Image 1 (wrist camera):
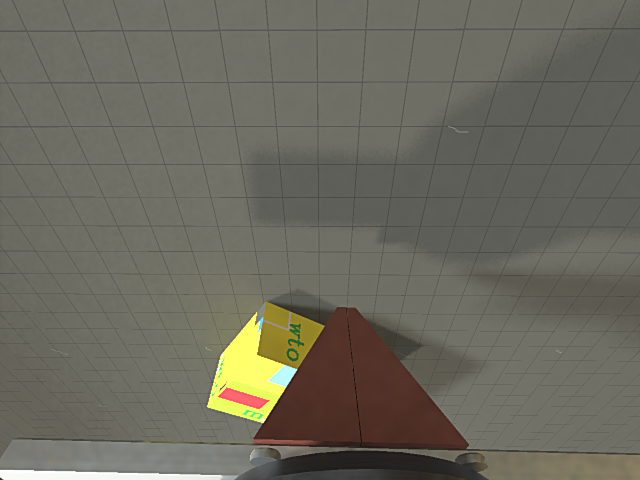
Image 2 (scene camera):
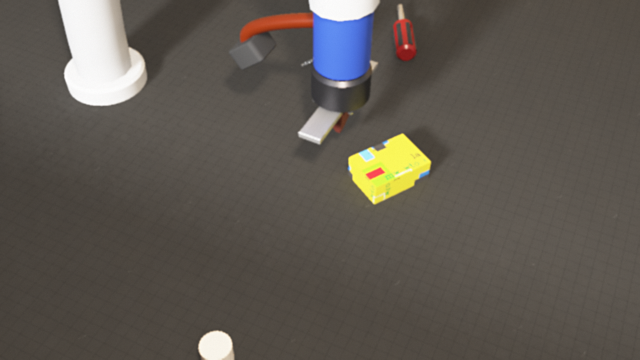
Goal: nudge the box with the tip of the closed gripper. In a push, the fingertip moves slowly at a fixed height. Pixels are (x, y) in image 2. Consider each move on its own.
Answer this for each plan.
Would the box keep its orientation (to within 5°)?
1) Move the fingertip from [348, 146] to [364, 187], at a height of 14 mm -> No
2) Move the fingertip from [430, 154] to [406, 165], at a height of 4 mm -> Yes
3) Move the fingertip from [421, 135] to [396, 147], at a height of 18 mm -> No
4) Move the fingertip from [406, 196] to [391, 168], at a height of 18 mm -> Yes
